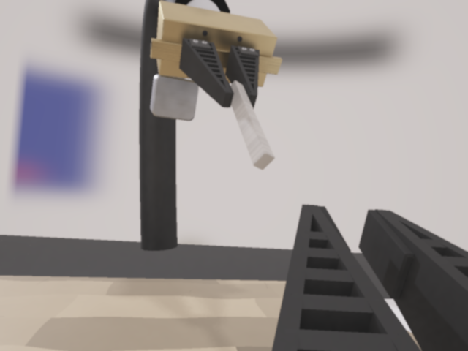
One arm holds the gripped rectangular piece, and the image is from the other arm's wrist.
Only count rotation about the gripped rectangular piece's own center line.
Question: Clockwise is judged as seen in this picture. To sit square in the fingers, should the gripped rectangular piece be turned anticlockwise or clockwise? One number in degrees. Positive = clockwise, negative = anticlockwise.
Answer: -26
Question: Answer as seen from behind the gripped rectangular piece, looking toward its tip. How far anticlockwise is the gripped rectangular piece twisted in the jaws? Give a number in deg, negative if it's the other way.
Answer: 26
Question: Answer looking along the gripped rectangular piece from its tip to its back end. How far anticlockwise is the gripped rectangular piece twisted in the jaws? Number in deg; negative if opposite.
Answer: -26
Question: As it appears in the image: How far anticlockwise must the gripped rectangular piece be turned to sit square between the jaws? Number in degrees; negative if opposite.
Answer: 26
